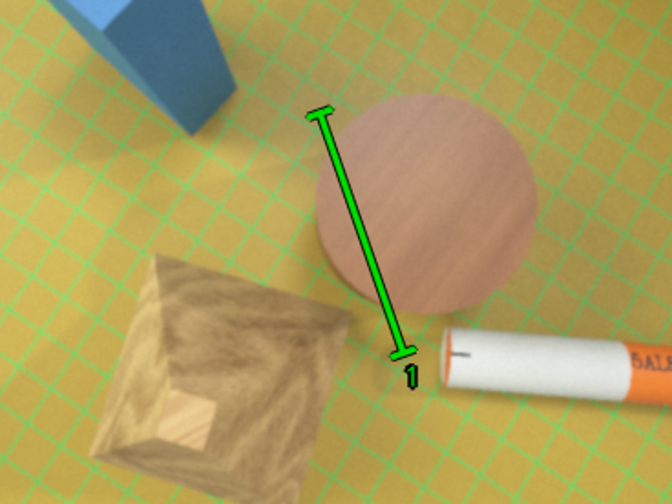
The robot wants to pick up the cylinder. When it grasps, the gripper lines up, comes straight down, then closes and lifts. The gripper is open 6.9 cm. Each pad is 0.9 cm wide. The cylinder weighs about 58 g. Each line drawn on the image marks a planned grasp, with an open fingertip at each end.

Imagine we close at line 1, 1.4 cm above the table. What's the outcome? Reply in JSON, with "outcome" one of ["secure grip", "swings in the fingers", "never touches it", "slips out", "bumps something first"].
{"outcome": "secure grip"}
